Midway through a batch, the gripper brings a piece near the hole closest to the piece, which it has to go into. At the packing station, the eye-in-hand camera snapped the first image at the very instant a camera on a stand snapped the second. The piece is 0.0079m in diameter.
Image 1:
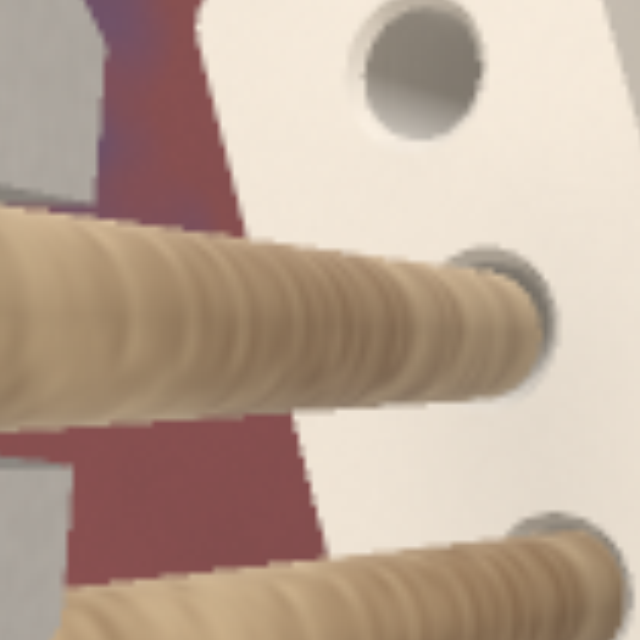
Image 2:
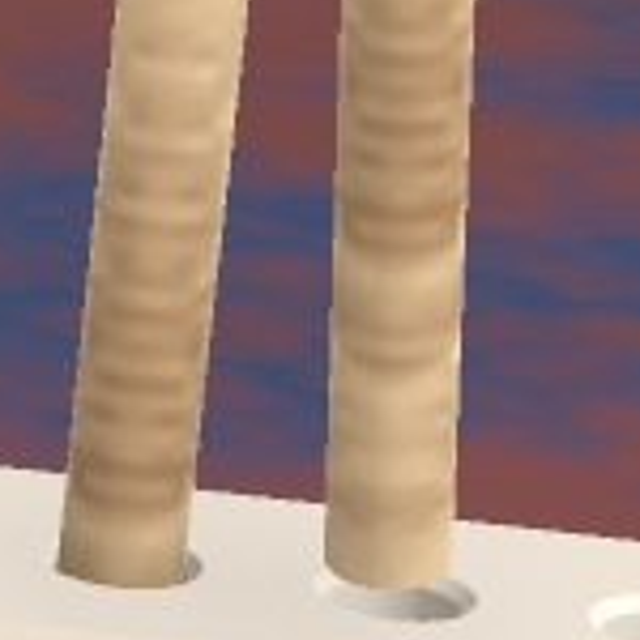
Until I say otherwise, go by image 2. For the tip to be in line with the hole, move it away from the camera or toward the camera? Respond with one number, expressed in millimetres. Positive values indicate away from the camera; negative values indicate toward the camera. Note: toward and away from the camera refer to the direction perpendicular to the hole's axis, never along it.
1

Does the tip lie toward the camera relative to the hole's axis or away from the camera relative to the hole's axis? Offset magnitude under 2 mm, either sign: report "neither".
neither

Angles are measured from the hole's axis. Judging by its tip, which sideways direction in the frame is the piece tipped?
Right

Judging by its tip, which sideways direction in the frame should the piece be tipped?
Left

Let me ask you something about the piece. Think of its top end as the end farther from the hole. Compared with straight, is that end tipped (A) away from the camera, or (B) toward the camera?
B

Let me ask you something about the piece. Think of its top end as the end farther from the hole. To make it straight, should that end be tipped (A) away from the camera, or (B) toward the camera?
A

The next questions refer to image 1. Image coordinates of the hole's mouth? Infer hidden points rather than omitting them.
(483, 329)

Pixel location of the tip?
(479, 335)

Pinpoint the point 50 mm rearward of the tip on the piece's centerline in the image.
(54, 321)

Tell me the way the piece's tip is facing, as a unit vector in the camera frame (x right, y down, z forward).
[0.25, -0.01, 0.97]

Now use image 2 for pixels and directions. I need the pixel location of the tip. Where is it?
(387, 559)

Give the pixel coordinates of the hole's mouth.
(395, 592)

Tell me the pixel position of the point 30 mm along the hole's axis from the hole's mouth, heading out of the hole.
(452, 131)

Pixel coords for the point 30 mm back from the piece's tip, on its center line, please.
(403, 120)

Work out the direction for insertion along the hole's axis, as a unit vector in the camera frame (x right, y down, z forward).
[-0.09, 0.94, 0.32]

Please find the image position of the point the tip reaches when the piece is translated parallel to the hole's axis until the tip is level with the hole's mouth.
(383, 594)

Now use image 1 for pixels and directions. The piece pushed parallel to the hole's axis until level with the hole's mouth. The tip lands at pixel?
(497, 336)

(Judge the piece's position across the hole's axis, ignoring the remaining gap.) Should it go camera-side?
No.

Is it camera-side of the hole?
Yes.
